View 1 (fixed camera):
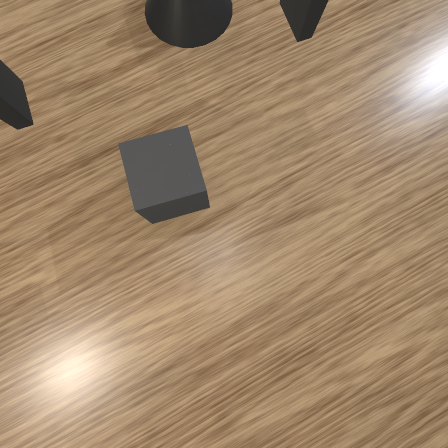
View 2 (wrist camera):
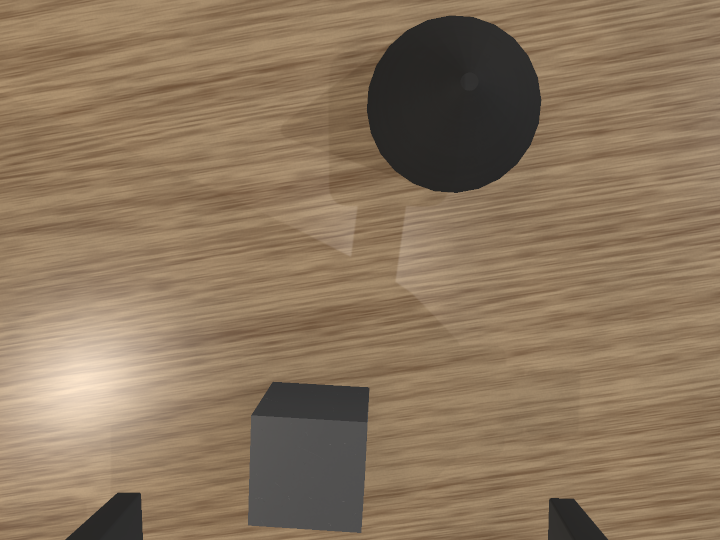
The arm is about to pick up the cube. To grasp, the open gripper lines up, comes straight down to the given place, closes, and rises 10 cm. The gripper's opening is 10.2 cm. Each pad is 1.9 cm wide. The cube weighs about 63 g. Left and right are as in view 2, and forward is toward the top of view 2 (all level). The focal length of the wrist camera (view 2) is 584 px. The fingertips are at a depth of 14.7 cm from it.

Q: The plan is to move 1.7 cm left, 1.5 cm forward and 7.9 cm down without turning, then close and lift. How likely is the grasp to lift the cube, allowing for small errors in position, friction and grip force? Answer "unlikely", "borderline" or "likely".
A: borderline

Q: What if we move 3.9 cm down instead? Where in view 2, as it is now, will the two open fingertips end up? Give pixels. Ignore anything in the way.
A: (192, 462) and (513, 466)

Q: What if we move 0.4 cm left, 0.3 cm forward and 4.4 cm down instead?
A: (183, 448) and (496, 451)
